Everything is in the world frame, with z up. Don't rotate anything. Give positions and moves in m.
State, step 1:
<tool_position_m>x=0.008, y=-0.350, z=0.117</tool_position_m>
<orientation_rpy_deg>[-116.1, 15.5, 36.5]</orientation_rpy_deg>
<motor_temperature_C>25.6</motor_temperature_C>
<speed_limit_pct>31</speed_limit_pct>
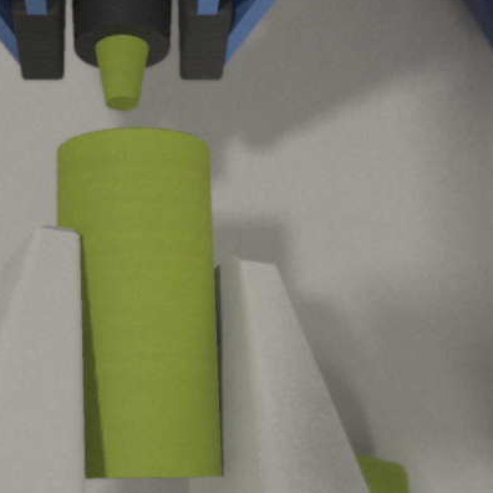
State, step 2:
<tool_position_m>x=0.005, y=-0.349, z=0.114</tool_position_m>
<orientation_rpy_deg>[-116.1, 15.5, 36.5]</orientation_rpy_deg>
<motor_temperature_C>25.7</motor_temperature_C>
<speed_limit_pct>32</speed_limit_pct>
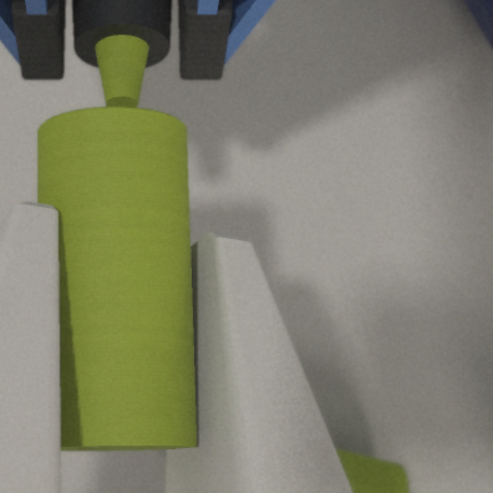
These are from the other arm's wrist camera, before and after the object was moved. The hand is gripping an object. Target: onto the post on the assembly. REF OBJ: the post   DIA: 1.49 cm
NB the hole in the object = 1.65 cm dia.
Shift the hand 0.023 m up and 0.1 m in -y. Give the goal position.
x=0.005, y=-0.449, z=0.137

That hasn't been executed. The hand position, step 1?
x=0.008, y=-0.350, z=0.117
